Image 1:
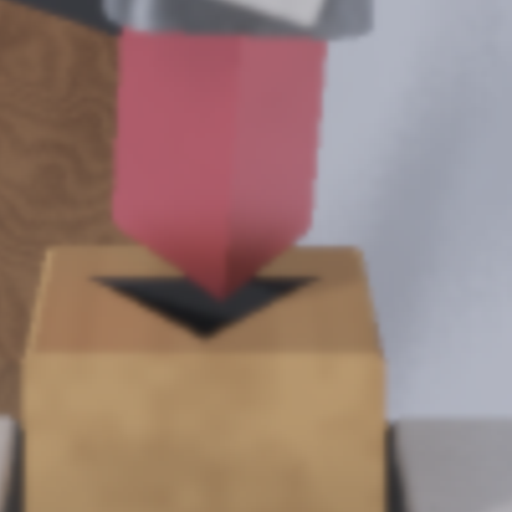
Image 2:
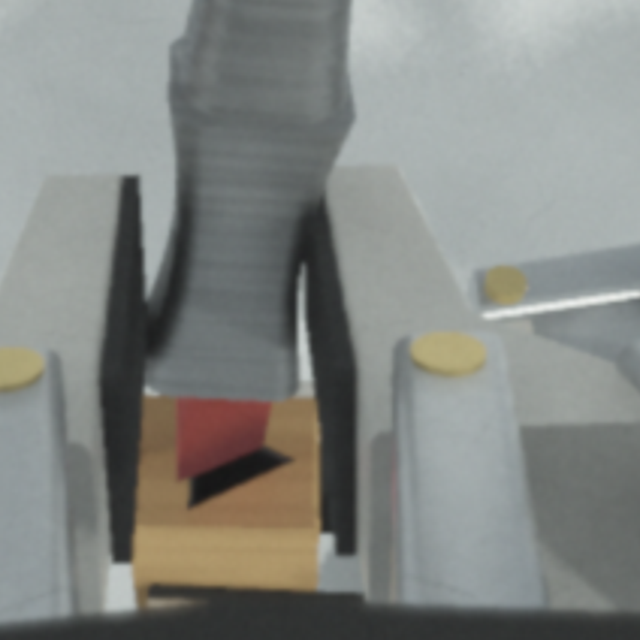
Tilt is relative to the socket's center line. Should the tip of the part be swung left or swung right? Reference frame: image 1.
It should be swung right.
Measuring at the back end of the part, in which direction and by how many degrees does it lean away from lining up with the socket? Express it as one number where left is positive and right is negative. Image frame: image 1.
-4°
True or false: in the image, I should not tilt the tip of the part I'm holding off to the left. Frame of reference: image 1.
True
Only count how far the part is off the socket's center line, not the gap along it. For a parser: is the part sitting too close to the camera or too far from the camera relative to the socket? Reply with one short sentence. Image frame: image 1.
It is too far from the camera.
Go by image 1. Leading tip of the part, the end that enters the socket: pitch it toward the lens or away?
Toward the lens
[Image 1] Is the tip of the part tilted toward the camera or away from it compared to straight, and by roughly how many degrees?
Away from the camera, 7°
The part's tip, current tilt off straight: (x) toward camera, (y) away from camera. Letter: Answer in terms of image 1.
y
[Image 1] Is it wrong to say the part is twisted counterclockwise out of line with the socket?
No
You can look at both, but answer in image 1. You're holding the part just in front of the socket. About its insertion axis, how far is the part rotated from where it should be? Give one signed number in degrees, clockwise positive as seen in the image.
-3°
